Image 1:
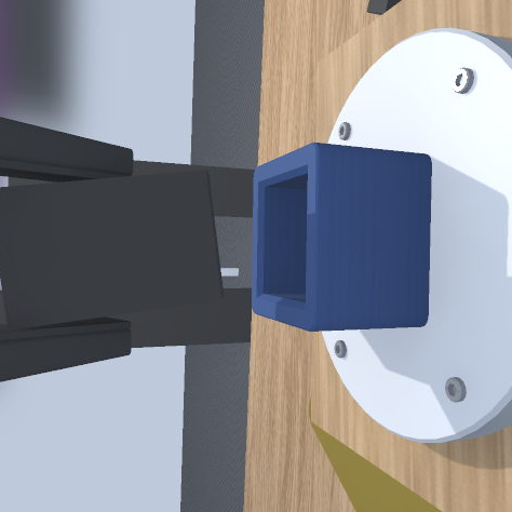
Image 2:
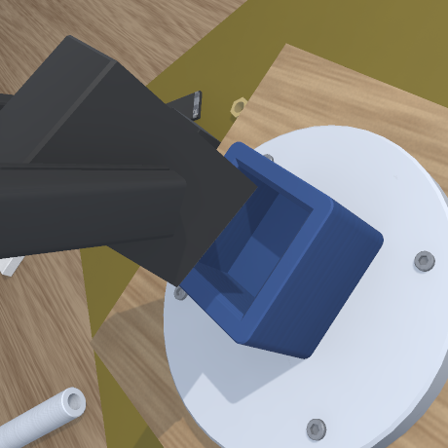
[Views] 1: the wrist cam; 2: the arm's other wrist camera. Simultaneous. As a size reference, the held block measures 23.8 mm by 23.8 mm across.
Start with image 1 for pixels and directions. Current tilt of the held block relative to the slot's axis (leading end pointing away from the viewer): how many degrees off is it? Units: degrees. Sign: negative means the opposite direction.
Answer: -7
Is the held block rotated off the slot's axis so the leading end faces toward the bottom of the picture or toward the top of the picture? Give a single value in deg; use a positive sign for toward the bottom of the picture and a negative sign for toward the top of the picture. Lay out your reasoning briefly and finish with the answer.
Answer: Leading end at (209, 236)
30 mm back along its center line: (53, 254)
If it were straight, that would be at (49, 231)
The difference has a component of 22.8 px toward the bottom of the picture
At about 5.35 px/mm, that's 22.8 / 5.35 = 4.3 mm
Its tail end leans asin(4.3 / 30) = 8° that way, so its leading end points toward the top of the picture
Answer: -8
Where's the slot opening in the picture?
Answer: (279, 239)
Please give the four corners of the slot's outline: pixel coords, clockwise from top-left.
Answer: (259, 186), (305, 171), (302, 303), (258, 293)
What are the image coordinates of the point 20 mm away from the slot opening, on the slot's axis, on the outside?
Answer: (187, 236)
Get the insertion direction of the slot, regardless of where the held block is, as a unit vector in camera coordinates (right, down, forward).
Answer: [0.93, 0.01, 0.37]
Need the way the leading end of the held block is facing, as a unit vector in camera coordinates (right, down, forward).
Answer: [0.96, -0.13, 0.24]
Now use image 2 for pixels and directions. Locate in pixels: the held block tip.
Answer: (191, 212)
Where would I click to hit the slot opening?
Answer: (237, 233)
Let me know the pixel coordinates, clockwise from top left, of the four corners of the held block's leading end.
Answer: (201, 152), (256, 189), (179, 284), (133, 233)
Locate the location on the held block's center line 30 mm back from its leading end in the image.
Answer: (74, 126)
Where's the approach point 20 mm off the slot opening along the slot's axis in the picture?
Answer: (176, 204)
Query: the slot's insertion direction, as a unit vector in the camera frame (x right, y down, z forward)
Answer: [0.53, 0.36, 0.77]
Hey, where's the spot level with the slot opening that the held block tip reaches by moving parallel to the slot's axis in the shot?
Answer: (237, 234)
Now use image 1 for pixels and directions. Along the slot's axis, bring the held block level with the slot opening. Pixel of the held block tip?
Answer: (279, 238)
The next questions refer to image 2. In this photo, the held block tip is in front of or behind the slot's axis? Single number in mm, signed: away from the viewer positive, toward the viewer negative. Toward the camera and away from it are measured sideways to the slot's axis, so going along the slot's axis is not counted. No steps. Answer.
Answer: -0.1
